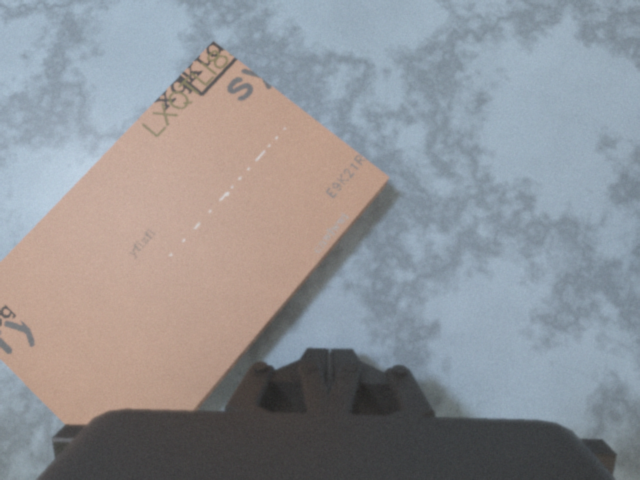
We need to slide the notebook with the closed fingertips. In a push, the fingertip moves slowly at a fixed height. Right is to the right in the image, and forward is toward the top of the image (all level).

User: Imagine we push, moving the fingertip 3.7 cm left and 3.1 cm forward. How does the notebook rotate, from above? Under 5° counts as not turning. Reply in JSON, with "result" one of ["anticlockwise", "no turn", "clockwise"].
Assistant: {"result": "no turn"}
